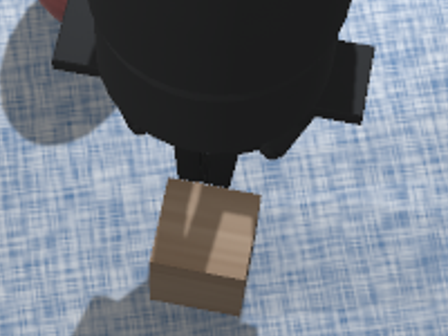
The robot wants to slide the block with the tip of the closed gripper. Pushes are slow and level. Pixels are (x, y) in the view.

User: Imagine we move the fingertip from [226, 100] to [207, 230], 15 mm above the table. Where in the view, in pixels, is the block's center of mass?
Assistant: [204, 248]

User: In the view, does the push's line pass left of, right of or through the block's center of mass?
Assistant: Through it

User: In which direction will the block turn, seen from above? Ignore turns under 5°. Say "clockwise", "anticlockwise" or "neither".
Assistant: neither
